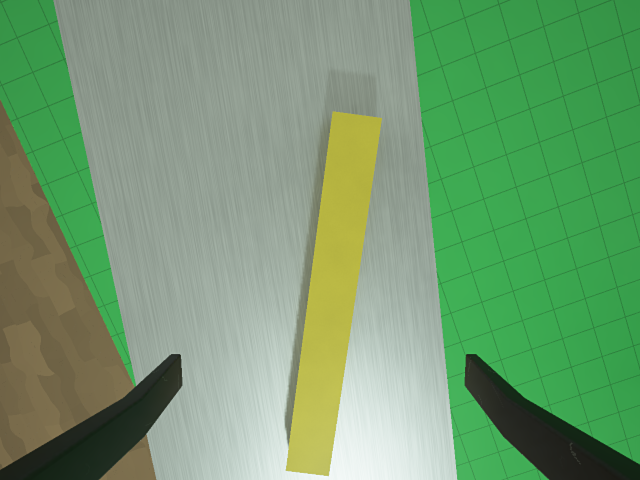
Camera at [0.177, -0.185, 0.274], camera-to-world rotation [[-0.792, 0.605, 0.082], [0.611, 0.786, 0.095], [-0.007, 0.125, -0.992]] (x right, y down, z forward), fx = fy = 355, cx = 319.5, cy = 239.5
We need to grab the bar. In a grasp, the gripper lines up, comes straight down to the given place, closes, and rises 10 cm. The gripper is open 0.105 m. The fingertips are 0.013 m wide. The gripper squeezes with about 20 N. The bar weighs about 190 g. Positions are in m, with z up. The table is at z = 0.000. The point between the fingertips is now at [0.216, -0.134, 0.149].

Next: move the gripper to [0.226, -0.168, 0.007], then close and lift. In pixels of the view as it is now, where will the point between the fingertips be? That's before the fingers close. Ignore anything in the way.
[284, 252]

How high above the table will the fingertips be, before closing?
0.007 m

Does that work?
No.

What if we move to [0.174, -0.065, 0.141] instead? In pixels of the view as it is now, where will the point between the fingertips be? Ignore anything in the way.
[509, 427]

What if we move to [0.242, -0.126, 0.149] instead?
[280, 425]

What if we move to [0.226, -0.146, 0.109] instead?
[290, 320]

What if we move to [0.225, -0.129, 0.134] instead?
[313, 373]
